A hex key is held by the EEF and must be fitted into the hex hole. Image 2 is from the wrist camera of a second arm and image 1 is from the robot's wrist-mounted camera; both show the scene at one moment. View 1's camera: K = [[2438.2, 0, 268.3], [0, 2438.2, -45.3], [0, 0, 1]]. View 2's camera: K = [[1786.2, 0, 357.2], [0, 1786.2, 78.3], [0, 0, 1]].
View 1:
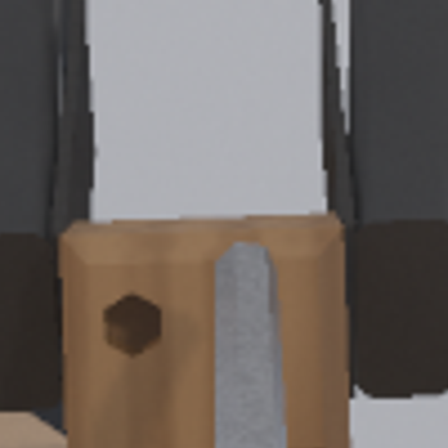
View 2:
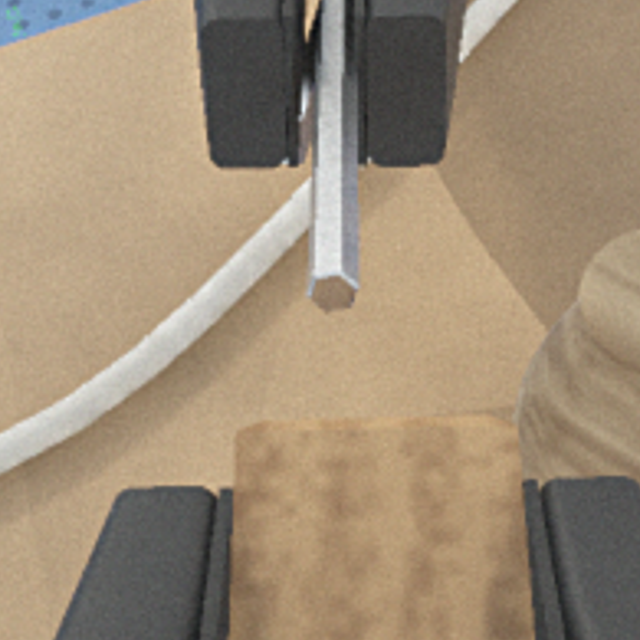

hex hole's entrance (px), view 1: [132, 325]
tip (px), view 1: [246, 266]
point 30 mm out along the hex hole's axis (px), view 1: [113, 370]
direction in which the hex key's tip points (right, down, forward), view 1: [-0.02, -0.35, 0.94]
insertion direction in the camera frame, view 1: [-0.01, 0.05, 1.00]
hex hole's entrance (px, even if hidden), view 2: [444, 444]
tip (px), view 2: [332, 293]
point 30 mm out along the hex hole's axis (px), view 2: [430, 170]
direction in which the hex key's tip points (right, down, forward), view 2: [0.00, 0.45, -0.89]
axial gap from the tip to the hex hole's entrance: 12.4 mm
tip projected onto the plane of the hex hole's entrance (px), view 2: [333, 416]
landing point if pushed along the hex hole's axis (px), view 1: [246, 254]
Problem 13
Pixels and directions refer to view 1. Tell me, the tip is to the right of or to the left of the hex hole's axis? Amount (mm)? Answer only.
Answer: right, 9.3 mm
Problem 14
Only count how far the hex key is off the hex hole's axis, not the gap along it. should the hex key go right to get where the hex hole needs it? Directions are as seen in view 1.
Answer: no
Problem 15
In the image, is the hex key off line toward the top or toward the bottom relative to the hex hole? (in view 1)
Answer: Toward the top
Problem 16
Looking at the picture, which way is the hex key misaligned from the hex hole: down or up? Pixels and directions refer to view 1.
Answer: Up
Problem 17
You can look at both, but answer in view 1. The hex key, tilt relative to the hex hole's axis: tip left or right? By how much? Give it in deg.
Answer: left, 1 degree
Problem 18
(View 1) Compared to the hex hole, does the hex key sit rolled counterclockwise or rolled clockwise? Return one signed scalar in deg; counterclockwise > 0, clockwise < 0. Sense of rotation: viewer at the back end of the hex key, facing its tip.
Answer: 18
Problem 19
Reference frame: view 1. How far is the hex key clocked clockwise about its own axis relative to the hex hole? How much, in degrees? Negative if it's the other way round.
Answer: -18
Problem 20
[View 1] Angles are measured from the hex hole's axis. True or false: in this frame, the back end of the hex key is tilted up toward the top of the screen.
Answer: False
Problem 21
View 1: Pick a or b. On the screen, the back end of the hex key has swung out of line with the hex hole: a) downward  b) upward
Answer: a
